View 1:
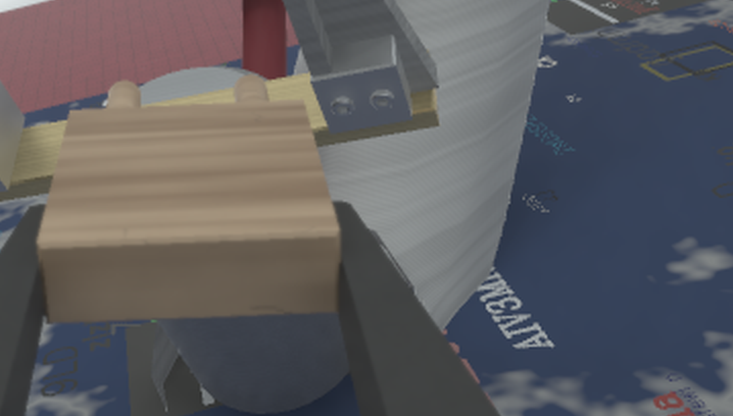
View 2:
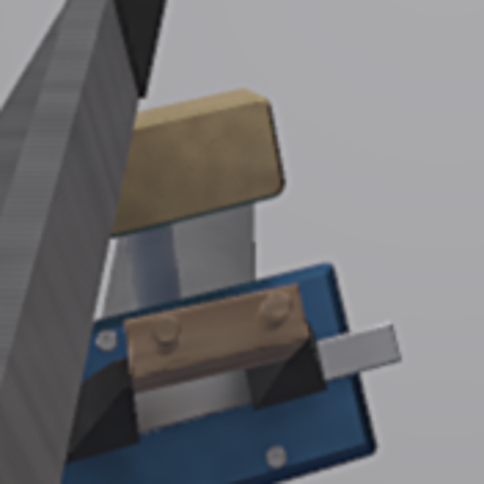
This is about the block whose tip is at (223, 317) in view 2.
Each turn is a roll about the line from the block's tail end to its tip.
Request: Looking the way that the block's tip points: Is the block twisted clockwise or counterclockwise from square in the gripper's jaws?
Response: counterclockwise
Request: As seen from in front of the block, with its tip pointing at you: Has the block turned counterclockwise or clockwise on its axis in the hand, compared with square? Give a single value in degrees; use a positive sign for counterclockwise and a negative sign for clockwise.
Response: -2
